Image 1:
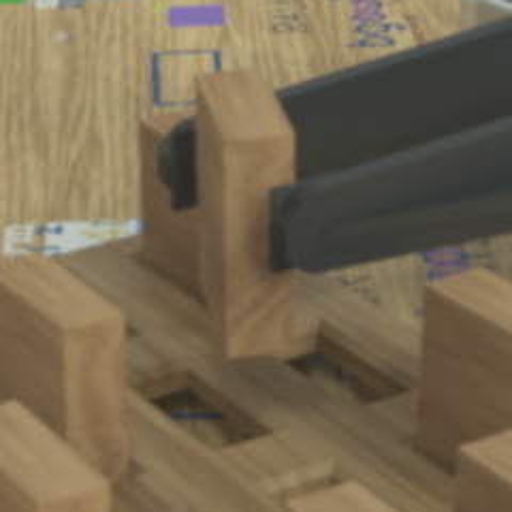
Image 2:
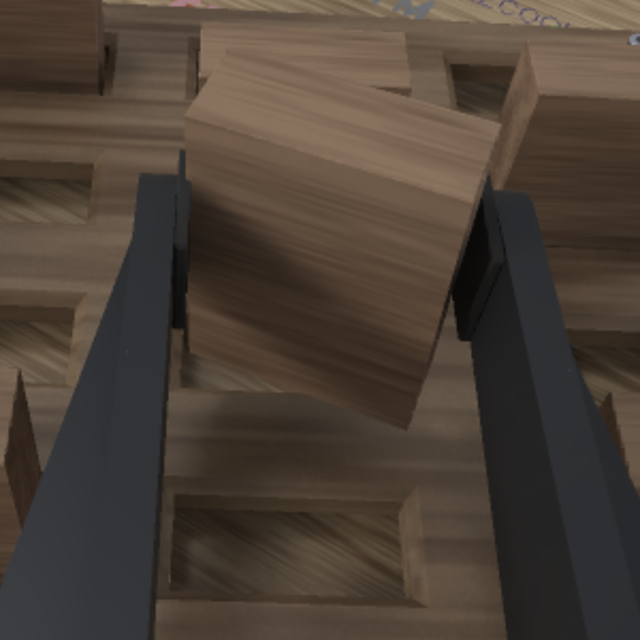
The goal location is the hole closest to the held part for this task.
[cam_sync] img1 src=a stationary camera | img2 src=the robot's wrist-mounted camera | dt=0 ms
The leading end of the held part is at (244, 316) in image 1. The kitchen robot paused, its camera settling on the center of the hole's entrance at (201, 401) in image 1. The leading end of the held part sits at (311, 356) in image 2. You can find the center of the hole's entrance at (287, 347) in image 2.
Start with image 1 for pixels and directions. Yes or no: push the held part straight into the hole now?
No. Tilt the held part's upper end 3 degrees away from the viewer, pivoting on its bottom. Roll it 22 degrees anticlockwise, as seen from its upper end. Shift the held part 9.0 mm to the left and 7.7 mm toward the viewer. Then slide it straight in.
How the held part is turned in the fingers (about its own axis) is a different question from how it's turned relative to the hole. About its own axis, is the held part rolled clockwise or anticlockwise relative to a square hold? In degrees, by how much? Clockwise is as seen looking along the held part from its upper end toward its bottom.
22 degrees clockwise
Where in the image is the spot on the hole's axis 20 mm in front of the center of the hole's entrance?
(200, 315)
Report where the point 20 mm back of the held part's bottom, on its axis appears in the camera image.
(243, 230)
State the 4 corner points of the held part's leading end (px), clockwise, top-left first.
(198, 282), (260, 276), (292, 352), (226, 359)
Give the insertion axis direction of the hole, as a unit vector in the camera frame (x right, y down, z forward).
[0.07, 0.87, 0.49]
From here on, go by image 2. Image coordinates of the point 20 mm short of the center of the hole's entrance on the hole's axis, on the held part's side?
(300, 277)
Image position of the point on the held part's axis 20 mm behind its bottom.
(322, 273)
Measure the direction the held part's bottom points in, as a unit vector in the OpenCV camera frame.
[-0.02, 0.64, 0.77]
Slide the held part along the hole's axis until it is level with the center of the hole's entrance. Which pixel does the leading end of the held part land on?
(300, 409)
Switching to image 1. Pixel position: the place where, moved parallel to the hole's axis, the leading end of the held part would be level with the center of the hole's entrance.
(243, 383)
